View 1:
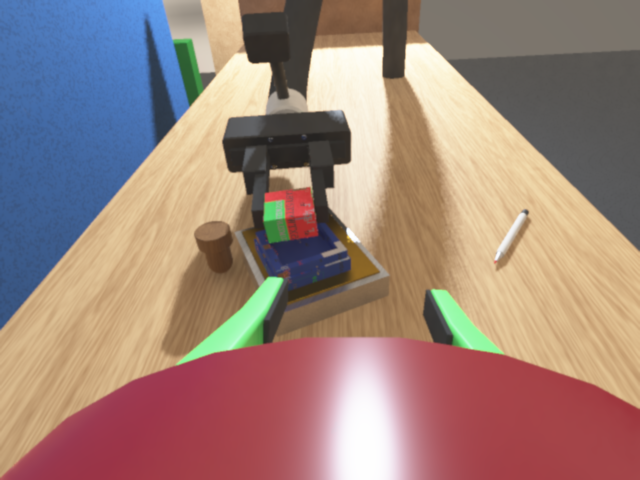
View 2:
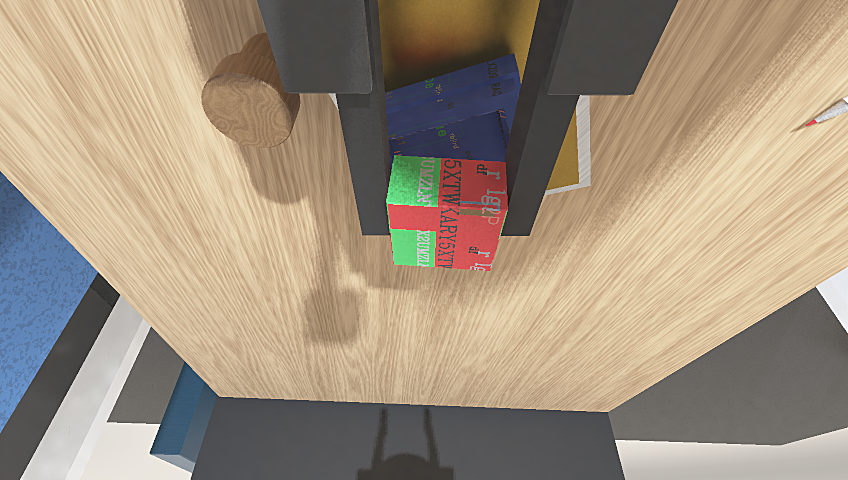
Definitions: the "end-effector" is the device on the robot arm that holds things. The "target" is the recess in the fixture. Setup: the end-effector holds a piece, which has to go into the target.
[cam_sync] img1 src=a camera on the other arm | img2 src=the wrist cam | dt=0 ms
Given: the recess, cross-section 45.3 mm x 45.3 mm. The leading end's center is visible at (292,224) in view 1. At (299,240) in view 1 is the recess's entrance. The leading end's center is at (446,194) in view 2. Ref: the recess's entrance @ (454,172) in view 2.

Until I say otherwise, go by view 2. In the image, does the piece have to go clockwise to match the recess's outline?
No.

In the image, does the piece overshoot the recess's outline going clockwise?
Yes.

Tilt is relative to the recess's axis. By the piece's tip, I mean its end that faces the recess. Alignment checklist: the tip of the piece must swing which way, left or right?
left

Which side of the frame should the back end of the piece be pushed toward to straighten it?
Right

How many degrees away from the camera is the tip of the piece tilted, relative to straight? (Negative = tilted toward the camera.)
-3.5°

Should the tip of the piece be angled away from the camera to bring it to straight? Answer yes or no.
yes

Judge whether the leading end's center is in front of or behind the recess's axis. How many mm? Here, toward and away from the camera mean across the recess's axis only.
In front, 3 mm

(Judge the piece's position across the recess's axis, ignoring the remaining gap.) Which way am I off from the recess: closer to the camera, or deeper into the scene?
Closer to the camera.

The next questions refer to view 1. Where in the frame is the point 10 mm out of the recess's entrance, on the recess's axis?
(298,231)

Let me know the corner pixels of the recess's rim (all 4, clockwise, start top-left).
(265,234), (314,220), (335,247), (282,264)

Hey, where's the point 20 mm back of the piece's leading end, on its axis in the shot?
(288,204)

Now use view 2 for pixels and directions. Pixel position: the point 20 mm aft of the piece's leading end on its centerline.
(444,236)

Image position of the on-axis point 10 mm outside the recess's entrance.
(455,189)

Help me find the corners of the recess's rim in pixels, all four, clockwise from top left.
(382,144), (499,113), (517,197), (420,218)

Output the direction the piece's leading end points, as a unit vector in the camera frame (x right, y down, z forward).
[0.08, -0.82, 0.56]

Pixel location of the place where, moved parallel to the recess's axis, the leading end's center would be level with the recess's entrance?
(445,167)

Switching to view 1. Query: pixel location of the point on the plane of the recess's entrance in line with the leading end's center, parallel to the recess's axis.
(294,239)

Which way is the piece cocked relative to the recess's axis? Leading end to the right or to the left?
Right

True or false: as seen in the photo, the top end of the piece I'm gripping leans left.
True

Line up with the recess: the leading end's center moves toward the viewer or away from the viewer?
Toward

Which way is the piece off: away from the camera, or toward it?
away
